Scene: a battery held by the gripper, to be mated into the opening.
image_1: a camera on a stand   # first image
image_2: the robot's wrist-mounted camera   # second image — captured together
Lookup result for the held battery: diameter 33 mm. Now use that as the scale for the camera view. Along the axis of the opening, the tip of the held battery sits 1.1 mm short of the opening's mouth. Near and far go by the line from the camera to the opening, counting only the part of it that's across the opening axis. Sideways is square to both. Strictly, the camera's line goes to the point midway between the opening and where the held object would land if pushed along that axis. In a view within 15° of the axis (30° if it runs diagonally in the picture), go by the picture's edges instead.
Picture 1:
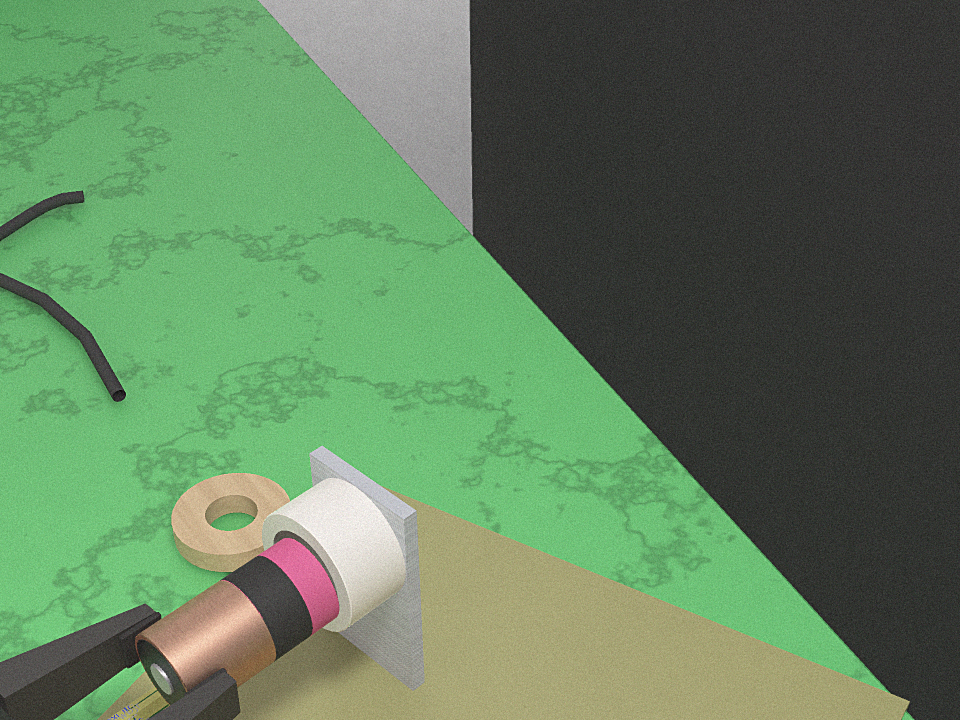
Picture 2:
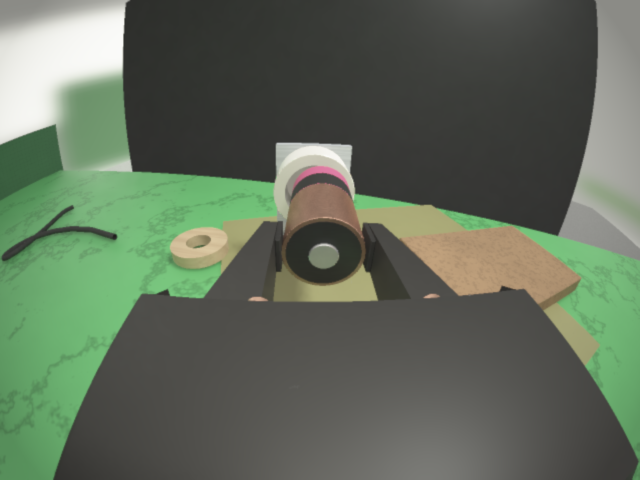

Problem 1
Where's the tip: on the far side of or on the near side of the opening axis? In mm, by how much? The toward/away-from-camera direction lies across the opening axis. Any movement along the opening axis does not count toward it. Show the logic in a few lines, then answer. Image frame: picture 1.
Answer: Picture 1: tip at (309, 578), opening at (305, 573)
Picture 2: tip at (320, 192), opening at (314, 193)
Let g be the gap along the axis, d the offset away from picture 1's camera, and s the offset downward in picture 1
s ≈ 2.2 mm
In picture 1 it looks -0.4 mm out along the axis: 0.91 g + 0.42 d = -0.4
In picture 2 it looks 4.0 mm across the axis (right is positive): -0.73 d + 0.69 s = 4.0
Solving: g = 1.1 mm, d = -3.4 mm
=> Near side, 3.4 mm
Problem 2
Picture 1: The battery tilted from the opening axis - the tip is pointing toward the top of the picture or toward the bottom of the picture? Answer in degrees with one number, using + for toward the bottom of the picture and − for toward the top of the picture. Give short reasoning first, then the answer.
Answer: Tip at (309, 578)
50 mm back along its center line: (191, 659)
If it were straight, that would be at (193, 657)
The difference has a component of 0.2 px toward the bottom of the picture
At about 3.04 px/mm, that's 0.2 / 3.04 = 0.1 mm
Its rear end leans asin(0.1 / 50) = 0° that way
=> 0
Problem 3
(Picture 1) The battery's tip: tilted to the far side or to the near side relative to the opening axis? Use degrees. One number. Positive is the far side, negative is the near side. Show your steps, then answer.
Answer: Tip at (309, 578)
50 mm back along its center line: (191, 659)
If it were straight, that would be at (193, 657)
The difference has a component of 3.4 px to the far side
At about 1.06 px/mm, that's 3.4 / 1.06 = 3.2 mm
Its rear end leans asin(3.2 / 50) = 4° that way, so its tip points to the near side
=> -4
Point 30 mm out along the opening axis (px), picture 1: (237, 619)
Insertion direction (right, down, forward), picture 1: [0.70, -0.44, 0.56]
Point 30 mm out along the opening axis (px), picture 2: (316, 215)
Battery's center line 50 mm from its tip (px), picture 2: (323, 239)
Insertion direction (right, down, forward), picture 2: [-0.06, -0.50, 0.86]
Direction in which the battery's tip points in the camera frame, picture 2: [-0.01, -0.55, 0.84]
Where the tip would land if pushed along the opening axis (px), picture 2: (320, 192)
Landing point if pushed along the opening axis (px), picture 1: (312, 576)
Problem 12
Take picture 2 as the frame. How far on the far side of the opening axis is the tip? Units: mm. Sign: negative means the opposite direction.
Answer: -0.5
